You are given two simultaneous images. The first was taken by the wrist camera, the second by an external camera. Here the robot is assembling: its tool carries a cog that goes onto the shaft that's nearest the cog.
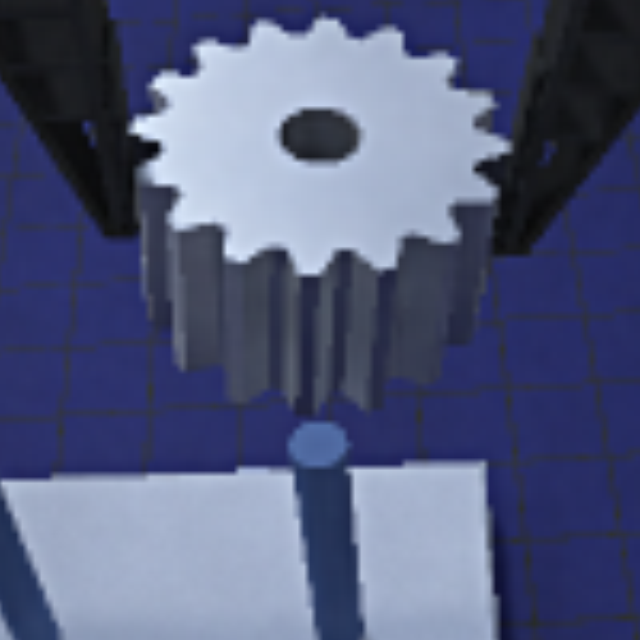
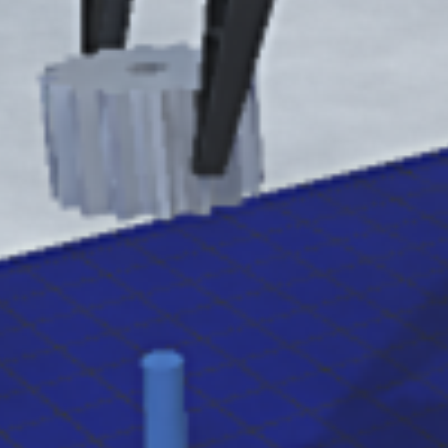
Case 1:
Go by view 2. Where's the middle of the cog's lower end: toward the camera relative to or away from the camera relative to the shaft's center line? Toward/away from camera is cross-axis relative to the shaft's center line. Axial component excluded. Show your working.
View 2: bottom at [158, 188], shaft at [162, 360]
View 1: bottom at [313, 280], shaft at [318, 444]
Let g be the gap along the axis, d the offset away from view 2's camera, and s the offset to the right in view 2
s ≈ 0.8 mm
In view 2 it looks 33.2 mm out along the axis: 0.9 g + 0.44 d = 33.2
In view 1 it looks 1.8 mm across the axis (right is positive): 0.83 d - 0.55 s = 1.8
Solving: g = 35.6 mm, d = 2.7 mm
Answer: Away
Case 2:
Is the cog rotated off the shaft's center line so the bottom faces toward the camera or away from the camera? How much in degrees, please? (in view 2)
5° toward
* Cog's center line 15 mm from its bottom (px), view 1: [317, 191]
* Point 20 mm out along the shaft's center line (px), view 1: [307, 352]
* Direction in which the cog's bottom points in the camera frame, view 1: [-0.03, 0.61, 0.79]
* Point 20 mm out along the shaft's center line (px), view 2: [158, 269]
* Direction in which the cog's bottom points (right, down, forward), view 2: [0.03, 0.91, 0.41]
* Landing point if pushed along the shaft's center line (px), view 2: [165, 354]
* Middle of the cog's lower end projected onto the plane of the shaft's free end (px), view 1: [332, 454]
